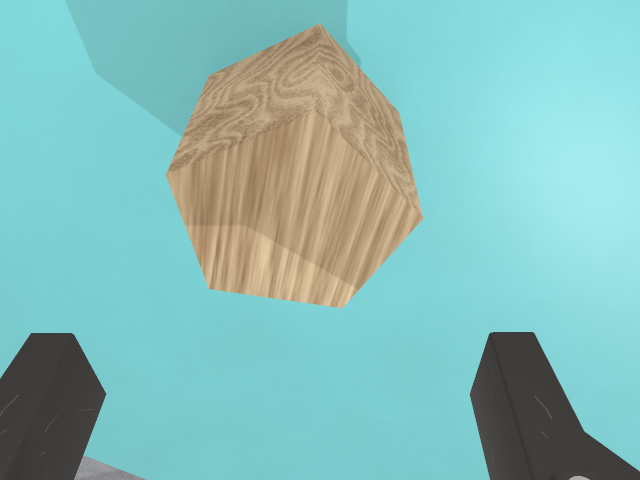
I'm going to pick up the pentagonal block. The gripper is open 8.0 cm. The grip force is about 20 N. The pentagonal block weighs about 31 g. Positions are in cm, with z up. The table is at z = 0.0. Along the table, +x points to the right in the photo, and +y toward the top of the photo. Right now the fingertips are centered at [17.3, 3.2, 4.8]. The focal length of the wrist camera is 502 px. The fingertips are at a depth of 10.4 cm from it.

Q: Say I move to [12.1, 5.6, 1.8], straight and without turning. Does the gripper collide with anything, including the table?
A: Yes.

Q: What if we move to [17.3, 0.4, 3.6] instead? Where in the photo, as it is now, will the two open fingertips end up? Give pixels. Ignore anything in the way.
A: [139, 389] and [446, 390]

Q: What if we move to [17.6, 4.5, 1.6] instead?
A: [136, 221] and [474, 218]

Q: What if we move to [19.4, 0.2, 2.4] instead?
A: [226, 354] and [512, 354]

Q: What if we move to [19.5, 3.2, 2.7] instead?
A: [215, 291] and [552, 290]

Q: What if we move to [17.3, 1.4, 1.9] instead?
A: [148, 314] and [440, 313]
